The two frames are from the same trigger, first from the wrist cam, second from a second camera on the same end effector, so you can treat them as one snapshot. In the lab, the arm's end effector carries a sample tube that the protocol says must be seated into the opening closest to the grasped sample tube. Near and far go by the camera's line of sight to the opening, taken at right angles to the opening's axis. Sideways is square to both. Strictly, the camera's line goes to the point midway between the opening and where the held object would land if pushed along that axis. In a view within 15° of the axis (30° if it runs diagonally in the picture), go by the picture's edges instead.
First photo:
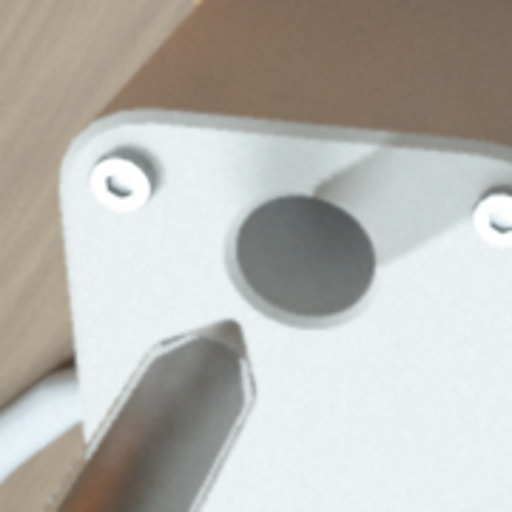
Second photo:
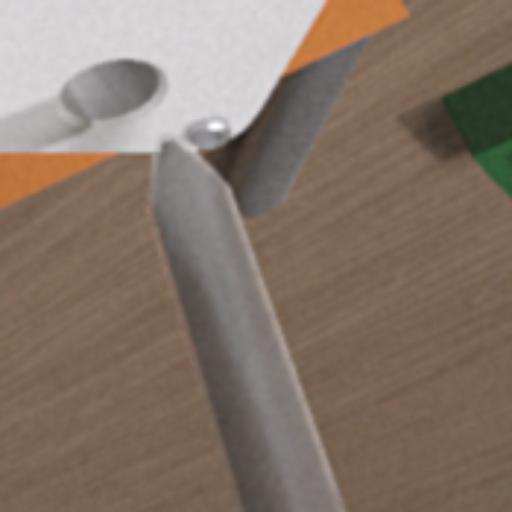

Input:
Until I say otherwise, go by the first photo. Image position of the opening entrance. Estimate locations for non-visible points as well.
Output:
x=303, y=261
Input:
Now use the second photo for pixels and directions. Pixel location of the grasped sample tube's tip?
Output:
x=167, y=137
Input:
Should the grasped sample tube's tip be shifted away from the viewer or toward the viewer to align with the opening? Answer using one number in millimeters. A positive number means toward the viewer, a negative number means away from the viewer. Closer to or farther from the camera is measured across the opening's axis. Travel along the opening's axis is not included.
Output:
-0.3
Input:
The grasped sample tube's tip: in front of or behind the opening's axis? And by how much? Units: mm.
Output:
0.3 mm in front
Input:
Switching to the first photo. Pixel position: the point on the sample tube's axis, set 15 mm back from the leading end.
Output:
x=161, y=447
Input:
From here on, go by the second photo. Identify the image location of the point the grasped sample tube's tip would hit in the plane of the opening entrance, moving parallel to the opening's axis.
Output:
x=149, y=83
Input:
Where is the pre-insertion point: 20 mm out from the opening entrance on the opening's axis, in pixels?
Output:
x=159, y=256
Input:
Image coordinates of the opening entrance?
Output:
x=111, y=95
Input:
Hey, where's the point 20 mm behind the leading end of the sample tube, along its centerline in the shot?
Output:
x=224, y=312
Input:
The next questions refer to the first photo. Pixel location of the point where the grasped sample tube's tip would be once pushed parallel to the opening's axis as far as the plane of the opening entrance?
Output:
x=257, y=281
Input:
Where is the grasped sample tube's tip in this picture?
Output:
x=229, y=329
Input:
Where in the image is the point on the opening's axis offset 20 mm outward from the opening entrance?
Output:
x=225, y=406
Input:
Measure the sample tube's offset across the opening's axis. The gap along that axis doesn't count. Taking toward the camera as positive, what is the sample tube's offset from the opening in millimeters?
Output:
-3.5 mm
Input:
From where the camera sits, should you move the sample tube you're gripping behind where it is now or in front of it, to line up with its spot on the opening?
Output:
In front
